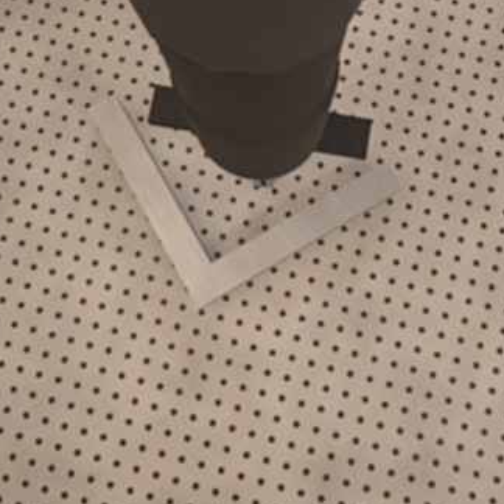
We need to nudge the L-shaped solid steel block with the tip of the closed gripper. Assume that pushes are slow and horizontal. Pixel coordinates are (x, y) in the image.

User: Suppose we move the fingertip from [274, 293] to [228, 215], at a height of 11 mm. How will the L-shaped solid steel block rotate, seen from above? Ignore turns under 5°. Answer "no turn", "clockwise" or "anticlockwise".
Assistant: no turn
